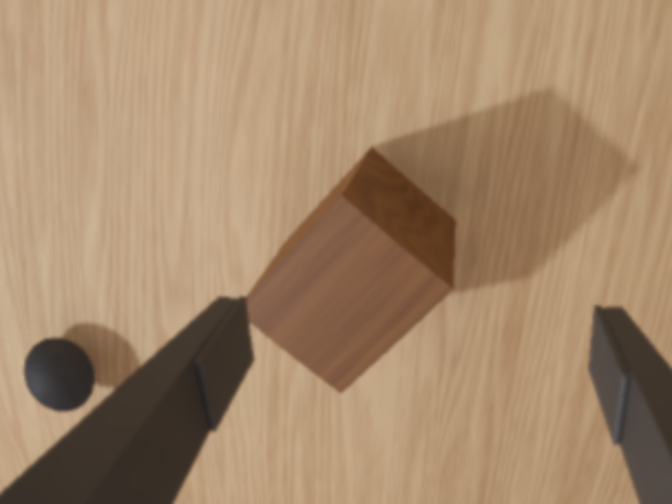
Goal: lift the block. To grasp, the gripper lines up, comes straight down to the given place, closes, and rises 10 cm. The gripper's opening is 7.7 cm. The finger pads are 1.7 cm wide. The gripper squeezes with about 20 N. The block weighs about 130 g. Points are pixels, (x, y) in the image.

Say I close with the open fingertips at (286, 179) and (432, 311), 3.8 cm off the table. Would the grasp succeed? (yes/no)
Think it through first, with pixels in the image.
Way in: clear.
The fingers overlap it by 3.0 cm from their tips.
Width at the pads: 4.9 cm
Once gripped, the pads press on it head-on.
Weight: about 130 g
Center of mass: (355, 263), 0.8 cm horizontally from the middle of where it's gripped
The pads can hold that.
Answer: yes
